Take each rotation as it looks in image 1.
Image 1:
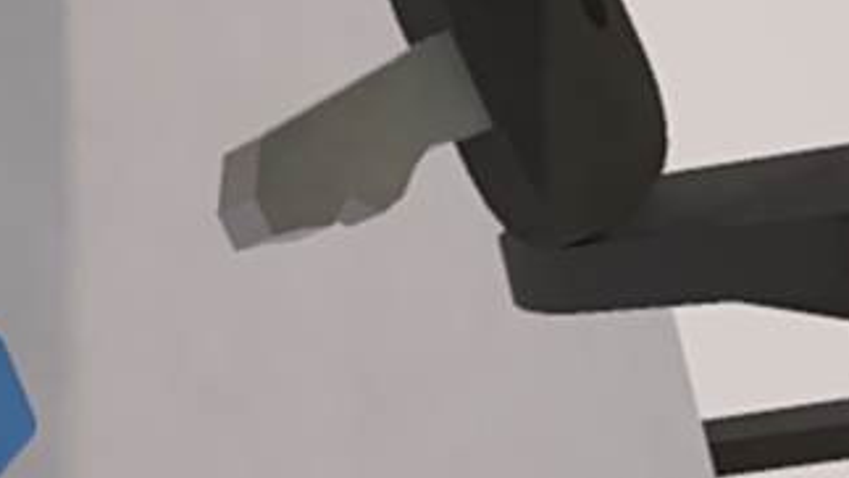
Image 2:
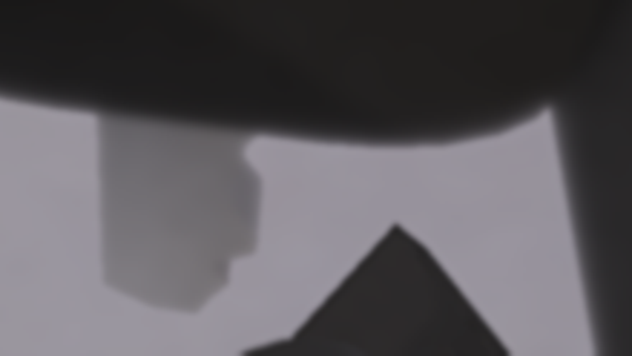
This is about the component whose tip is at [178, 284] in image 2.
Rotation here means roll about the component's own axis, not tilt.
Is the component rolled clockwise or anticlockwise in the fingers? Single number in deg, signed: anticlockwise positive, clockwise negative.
11
